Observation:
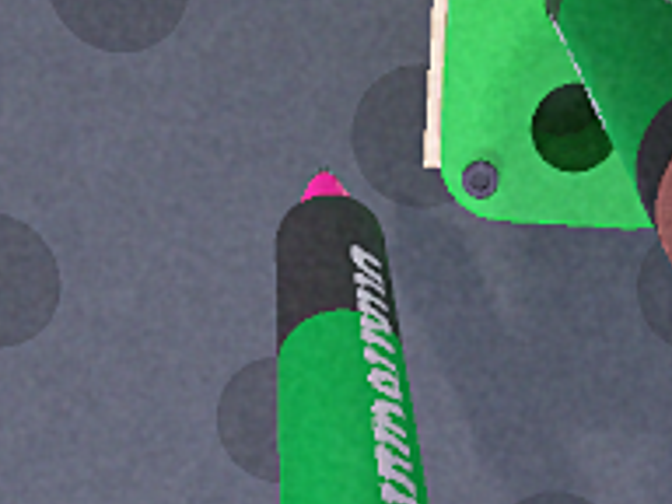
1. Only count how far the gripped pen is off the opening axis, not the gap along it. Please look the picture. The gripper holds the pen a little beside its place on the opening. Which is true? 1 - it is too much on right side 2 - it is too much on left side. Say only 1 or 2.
2
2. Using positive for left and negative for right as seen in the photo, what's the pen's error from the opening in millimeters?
+30 mm
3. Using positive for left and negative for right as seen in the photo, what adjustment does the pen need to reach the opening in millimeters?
-30 mm
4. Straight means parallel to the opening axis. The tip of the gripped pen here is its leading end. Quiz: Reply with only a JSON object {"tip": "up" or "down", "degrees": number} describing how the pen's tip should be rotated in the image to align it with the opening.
{"tip": "down", "degrees": 9}
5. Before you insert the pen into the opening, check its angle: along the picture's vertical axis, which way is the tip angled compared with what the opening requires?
Up
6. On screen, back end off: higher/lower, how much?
Lower, 9°
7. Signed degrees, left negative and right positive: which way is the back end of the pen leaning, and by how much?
+6°
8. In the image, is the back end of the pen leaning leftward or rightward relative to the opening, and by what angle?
Rightward, 6°
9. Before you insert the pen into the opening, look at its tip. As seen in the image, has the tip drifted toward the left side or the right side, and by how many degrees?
The left side, 6 degrees
